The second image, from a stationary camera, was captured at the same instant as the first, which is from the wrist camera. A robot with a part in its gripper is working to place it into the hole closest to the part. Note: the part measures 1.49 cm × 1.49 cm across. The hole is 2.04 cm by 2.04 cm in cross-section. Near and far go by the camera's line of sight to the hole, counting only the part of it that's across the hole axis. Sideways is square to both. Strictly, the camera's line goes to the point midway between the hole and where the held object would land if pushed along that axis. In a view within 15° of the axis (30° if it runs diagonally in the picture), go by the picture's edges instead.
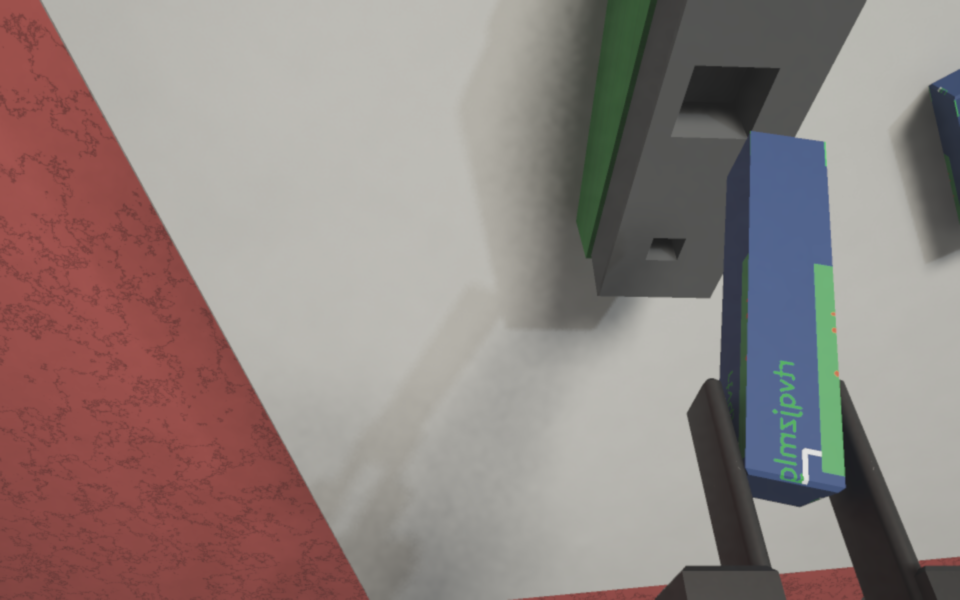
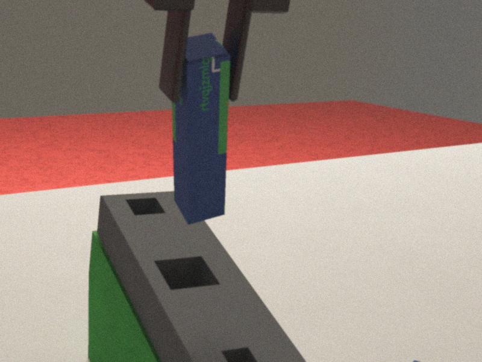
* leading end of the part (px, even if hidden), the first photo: (773, 157)
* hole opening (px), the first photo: (722, 104)
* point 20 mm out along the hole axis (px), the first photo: (744, 156)
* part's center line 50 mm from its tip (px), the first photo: (774, 369)
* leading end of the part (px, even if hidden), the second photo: (199, 208)
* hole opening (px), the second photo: (186, 272)
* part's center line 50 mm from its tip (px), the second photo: (199, 101)
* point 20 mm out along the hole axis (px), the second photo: (193, 228)
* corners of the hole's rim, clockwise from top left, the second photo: (153, 260), (201, 256), (220, 284), (170, 290)
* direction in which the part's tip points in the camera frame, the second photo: [-0.04, 0.75, 0.66]
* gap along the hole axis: 25.8 mm
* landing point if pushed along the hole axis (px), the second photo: (190, 265)
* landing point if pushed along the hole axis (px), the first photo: (742, 89)

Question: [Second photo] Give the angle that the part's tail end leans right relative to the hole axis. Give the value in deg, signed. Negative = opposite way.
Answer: -6.1

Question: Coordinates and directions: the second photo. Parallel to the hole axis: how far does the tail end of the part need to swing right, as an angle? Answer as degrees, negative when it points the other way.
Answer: 6.1

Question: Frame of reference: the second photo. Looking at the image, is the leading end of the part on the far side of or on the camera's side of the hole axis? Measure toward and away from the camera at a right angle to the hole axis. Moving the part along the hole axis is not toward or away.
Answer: far side

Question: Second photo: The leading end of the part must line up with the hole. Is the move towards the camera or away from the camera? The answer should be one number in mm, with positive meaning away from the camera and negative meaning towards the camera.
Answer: -5.3

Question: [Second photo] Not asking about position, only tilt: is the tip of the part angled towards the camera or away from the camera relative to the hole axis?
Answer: away

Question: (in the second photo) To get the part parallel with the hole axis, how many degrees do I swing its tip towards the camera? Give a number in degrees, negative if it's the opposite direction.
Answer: 14.8

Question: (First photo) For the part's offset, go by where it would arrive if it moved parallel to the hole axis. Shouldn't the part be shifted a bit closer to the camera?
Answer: No

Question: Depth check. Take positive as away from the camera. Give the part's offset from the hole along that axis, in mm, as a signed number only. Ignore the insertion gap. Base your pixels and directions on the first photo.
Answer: -1.5
